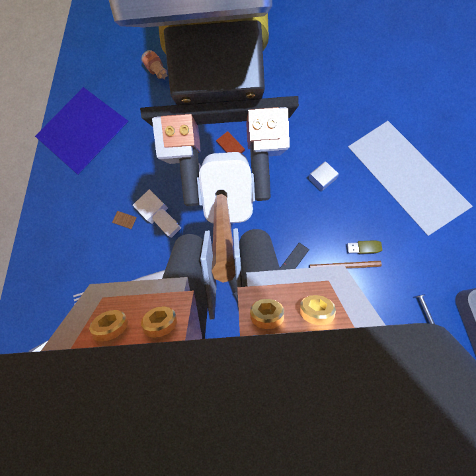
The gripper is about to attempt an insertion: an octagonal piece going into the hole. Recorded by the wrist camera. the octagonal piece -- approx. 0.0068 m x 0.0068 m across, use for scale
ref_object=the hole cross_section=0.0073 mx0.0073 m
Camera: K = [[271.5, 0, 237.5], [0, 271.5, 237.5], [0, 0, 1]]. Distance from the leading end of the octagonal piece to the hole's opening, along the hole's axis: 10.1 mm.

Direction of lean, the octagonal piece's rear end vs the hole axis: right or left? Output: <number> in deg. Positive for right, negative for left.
+1.6
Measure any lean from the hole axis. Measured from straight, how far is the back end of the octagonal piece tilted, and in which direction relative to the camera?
4.9°, toward the camera
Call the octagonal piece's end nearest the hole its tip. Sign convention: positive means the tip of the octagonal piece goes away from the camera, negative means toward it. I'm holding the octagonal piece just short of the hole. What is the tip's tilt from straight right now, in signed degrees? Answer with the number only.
4.9
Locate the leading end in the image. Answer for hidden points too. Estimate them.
[221, 200]
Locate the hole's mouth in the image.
[221, 195]
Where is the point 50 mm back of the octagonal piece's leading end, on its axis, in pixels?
[222, 233]
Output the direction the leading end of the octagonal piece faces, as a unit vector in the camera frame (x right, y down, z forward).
[-0.07, -0.39, 0.92]
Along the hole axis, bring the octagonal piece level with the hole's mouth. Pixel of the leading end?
[221, 194]
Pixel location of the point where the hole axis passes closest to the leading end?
[220, 201]
